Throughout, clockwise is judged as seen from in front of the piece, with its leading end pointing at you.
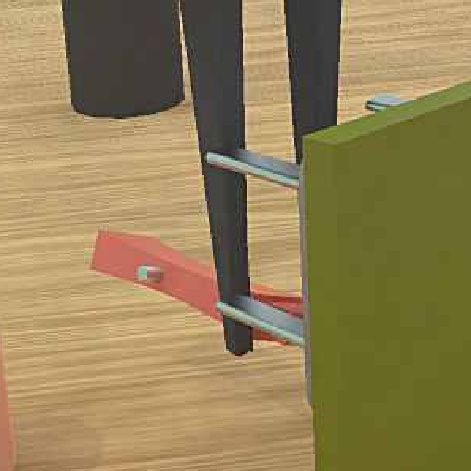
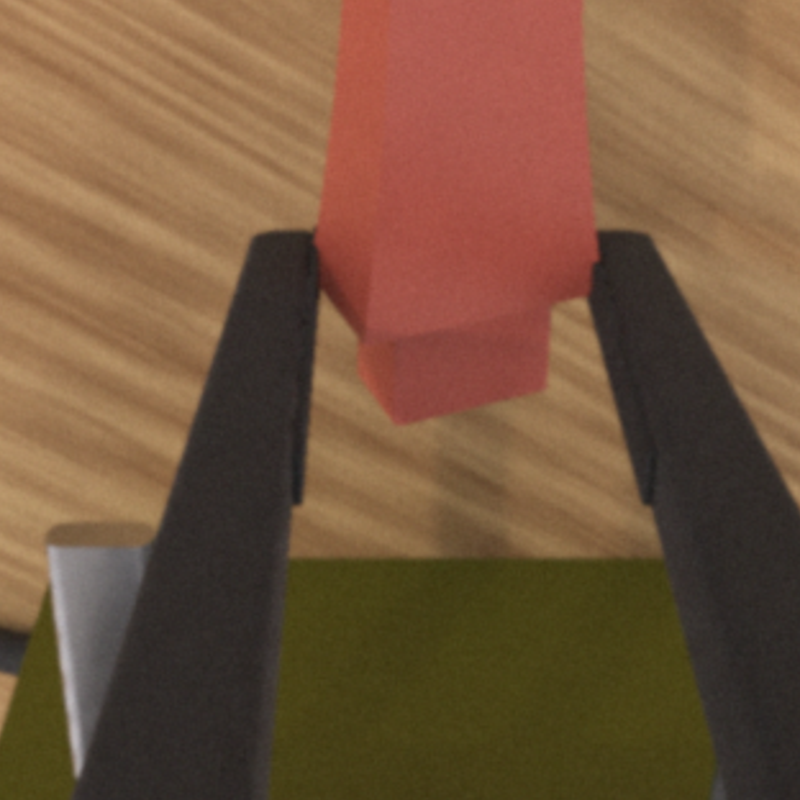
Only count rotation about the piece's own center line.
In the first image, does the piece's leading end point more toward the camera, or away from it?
toward

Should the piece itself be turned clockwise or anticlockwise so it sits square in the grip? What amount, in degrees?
anticlockwise, 22.7°

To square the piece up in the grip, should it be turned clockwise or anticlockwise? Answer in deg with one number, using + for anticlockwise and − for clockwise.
22.7
